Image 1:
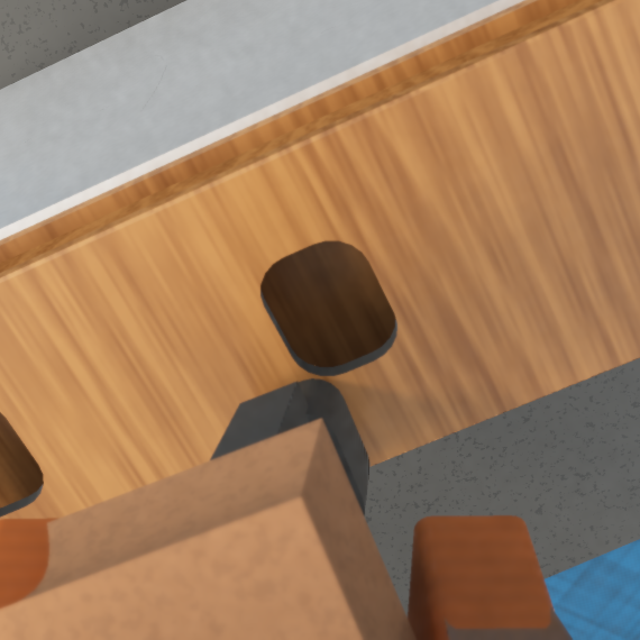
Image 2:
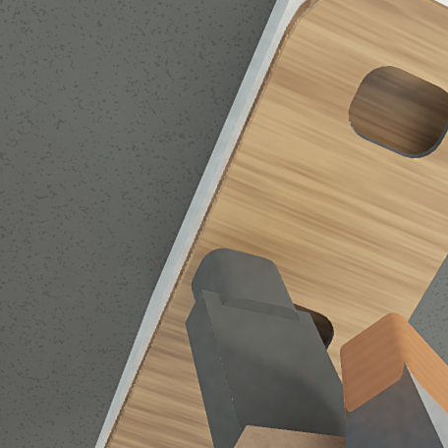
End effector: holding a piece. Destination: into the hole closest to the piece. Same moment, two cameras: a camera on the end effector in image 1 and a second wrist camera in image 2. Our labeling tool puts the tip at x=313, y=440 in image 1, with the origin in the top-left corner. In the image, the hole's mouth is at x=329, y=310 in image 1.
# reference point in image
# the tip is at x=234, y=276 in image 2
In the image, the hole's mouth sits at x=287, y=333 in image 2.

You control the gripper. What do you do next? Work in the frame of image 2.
Swing the piece's rear end 17.0° left and 5.9° towards the camera, pivoting on its tip. Move the piece 10.3 mm right and 12.1 mm away from the camera. Then push it straight in.
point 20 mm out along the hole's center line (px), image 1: x=340, y=409
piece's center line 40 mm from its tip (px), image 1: x=270, y=598
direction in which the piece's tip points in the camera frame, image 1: [0.09, -0.14, 0.99]
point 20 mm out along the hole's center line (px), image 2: x=284, y=404
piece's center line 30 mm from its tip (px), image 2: x=278, y=401
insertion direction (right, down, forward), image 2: [-0.04, -0.41, 0.91]
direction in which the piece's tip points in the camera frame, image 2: [-0.31, -0.51, 0.80]
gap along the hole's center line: 2.3 mm
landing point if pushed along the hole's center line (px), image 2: x=235, y=270
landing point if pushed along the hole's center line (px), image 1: x=312, y=429
